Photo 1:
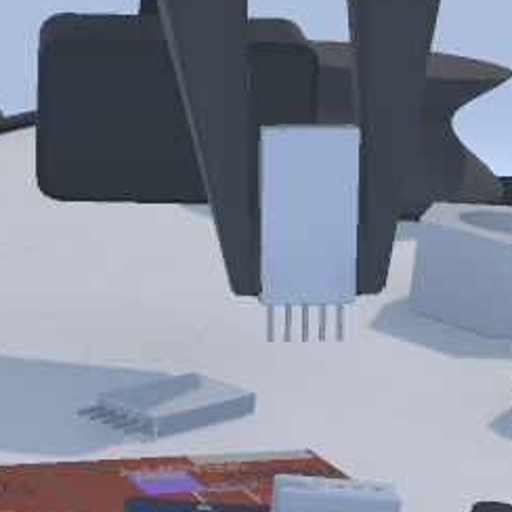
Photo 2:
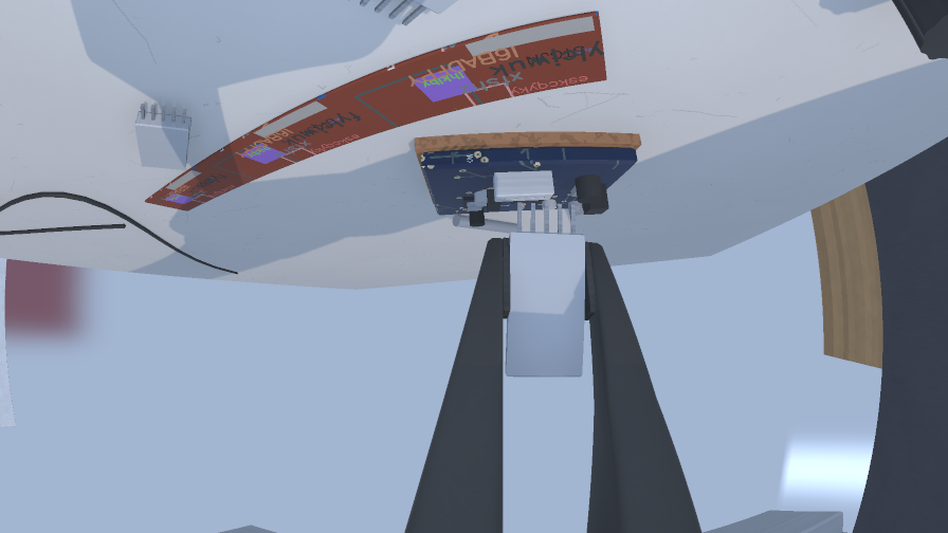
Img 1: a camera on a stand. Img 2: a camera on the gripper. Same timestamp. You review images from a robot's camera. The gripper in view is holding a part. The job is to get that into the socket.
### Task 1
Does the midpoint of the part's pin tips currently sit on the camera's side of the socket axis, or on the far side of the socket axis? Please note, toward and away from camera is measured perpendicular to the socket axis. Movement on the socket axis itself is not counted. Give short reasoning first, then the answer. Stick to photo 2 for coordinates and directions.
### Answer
Photo 2: tip at (546, 204), socket at (524, 198)
Photo 1: tip at (305, 340), socket at (337, 485)
Let g be the gap along the axis, d the offset away from photo 2's camera, and s the offset to the right in photo 2
s ≈ 4.8 mm
In photo 2 it looks 1.5 mm out along the axis: 0.96 g + 0.28 d - 0.01 s = 1.5
In photo 1 it looks 20.0 mm out along the axis: 0.94 g - 0.31 d + 0.13 s = 20.0
Solving: g = 10.5 mm, d = -30.6 mm
Answer: Camera's side
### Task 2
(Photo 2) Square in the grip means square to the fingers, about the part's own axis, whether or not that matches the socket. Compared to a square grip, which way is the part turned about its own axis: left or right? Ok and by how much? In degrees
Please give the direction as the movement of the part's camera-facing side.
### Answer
Left, 2°
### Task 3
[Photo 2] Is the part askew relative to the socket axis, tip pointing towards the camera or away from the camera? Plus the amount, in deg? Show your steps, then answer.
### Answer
Tip at (546, 204)
30 mm back along its center line: (543, 366)
If it were straight, that would be at (559, 365)
The difference has a component of 0.7 px towards the camera
At about 0.89 px/mm, that's 0.7 / 0.89 = 0.8 mm
Its tail end leans asin(0.8 / 30) = 2° that way, so its tip points away from the camera
Answer: Away, 2°
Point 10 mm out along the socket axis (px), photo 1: (347, 412)
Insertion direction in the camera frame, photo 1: [-0.09, 0.97, 0.21]
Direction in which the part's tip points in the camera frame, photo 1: [0.01, 0.98, 0.20]
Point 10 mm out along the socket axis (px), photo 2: (527, 233)
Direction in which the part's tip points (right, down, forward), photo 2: [0.04, -0.99, 0.12]
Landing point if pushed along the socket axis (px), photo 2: (540, 152)
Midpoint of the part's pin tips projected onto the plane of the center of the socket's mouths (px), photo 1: (296, 409)
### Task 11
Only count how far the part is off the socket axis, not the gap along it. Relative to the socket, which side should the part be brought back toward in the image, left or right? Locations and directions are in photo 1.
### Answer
Right
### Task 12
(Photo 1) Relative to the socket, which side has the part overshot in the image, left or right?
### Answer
Left
